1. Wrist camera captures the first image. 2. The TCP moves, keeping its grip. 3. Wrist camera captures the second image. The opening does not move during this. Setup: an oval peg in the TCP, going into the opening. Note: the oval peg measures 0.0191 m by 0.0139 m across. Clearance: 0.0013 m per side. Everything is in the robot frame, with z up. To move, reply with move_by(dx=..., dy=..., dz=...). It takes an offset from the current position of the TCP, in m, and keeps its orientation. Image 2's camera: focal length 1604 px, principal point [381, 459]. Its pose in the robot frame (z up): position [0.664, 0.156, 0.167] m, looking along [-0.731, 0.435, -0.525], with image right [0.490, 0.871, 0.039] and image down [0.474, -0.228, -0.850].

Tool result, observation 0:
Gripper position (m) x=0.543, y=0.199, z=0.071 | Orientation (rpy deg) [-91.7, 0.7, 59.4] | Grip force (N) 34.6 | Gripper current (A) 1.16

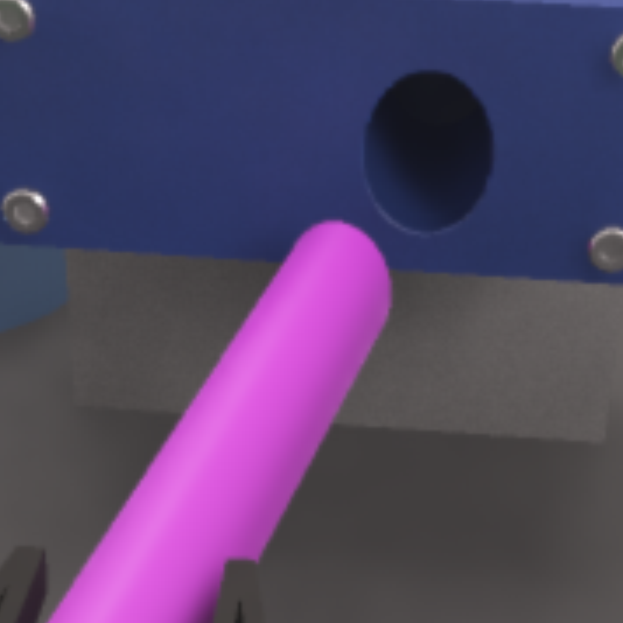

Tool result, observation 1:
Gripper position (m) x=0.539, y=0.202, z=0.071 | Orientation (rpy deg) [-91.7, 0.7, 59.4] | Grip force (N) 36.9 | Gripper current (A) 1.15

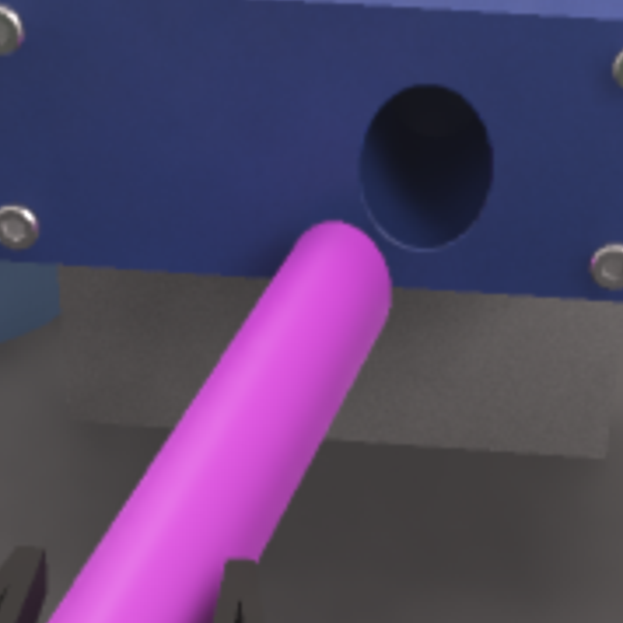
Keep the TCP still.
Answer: move_by(dx=0.000, dy=0.000, dz=0.000)

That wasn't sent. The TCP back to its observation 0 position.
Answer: move_by(dx=0.004, dy=-0.003, dz=0.000)

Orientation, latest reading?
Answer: [-91.7, 0.7, 59.4]
